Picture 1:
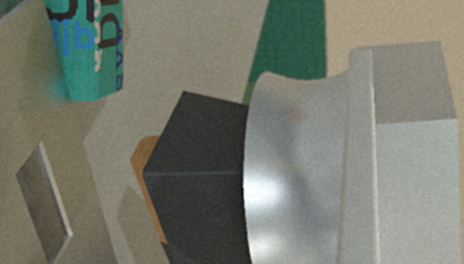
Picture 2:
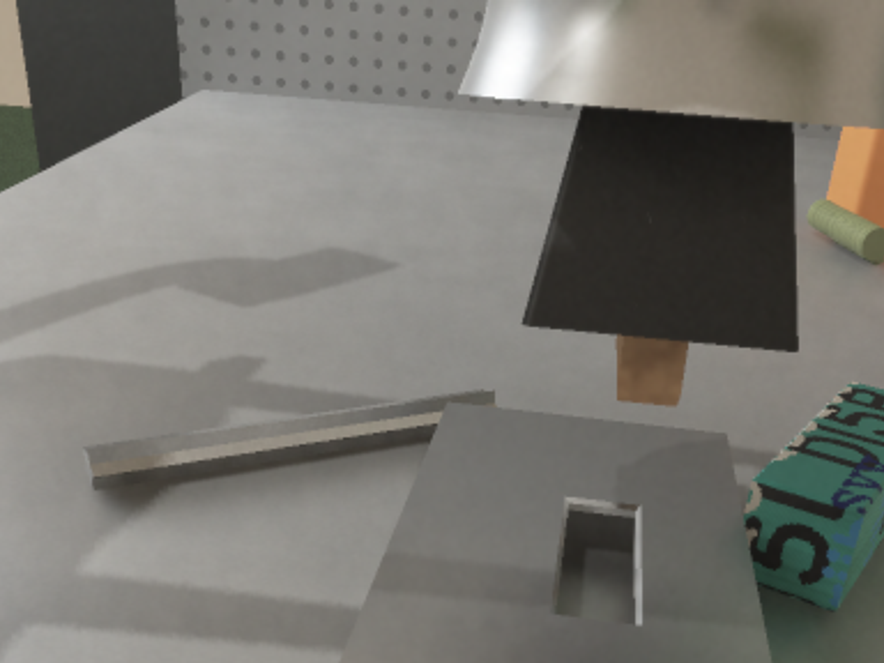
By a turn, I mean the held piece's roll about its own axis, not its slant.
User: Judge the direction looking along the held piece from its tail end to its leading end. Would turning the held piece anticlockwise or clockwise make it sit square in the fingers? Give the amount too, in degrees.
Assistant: 0°
